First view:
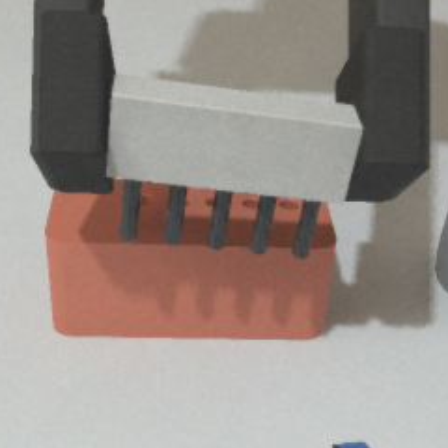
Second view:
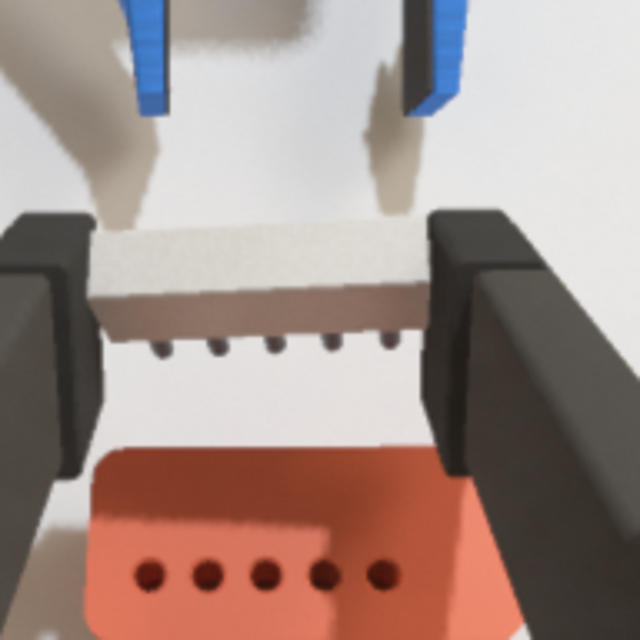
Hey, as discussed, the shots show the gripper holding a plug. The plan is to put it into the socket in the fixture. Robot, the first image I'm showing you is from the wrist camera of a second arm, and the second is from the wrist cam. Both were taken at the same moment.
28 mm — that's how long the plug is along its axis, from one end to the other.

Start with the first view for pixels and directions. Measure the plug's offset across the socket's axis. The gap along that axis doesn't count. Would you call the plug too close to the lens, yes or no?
Yes

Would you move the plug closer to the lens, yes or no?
No

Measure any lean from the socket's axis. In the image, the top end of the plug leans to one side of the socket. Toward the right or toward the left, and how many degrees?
Toward the right, 5.3°

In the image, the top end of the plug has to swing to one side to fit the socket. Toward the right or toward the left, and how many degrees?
Toward the left, 5.3°

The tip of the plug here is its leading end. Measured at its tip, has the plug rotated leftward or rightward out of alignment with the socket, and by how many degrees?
Leftward, 5.3°
